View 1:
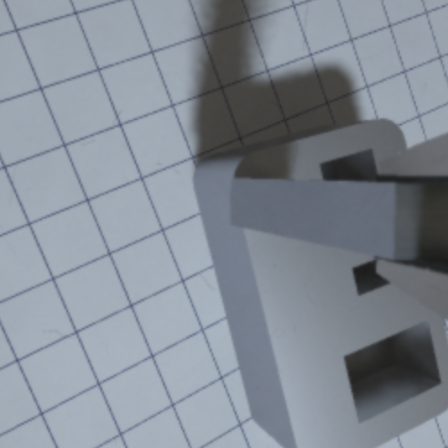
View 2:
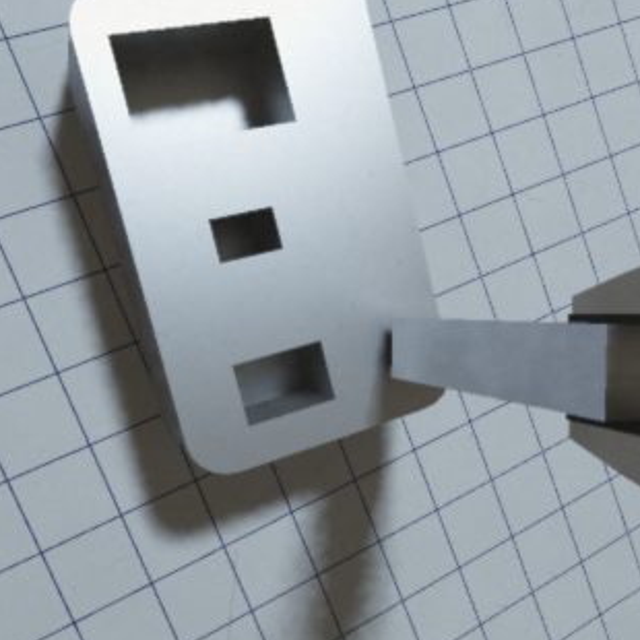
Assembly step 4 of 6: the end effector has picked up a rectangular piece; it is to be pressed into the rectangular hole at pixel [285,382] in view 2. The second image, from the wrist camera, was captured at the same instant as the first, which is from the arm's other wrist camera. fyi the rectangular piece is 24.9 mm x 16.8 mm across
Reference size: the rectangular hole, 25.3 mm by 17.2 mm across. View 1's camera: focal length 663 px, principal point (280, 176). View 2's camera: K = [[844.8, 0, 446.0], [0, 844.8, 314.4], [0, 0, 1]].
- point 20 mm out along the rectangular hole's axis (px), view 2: (304, 389)
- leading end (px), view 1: (262, 201)
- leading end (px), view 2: (432, 347)
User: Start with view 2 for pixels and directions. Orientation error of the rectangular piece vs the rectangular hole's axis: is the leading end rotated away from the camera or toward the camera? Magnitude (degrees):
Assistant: 0 degrees
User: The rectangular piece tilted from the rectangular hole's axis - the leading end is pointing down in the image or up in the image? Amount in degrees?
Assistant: 0 degrees
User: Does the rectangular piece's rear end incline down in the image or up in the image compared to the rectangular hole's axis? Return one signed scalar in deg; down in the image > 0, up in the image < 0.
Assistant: 0
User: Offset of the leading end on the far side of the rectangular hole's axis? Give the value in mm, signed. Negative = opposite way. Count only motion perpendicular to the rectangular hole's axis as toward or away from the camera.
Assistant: 39
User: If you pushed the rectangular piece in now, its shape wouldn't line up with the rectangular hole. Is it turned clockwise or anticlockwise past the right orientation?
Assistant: It's turned clockwise past it.
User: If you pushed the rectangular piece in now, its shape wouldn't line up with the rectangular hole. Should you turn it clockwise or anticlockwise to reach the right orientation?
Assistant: Turn it anticlockwise.
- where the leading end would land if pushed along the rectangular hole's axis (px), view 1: (255, 201)
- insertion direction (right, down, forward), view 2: [-0.42, -0.01, 0.91]
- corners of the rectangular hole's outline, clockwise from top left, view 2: (232, 365), (320, 340), (335, 399), (248, 426)
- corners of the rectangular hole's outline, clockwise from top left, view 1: (319, 163), (372, 148), (381, 188), (329, 205)
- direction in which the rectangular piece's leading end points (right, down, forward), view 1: [-0.42, -0.01, 0.91]
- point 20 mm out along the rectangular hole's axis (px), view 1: (378, 177)
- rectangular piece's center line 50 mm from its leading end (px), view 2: (518, 357)
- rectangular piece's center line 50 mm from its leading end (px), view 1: (328, 209)
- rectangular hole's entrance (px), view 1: (350, 176)
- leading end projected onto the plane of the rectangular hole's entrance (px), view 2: (423, 346)
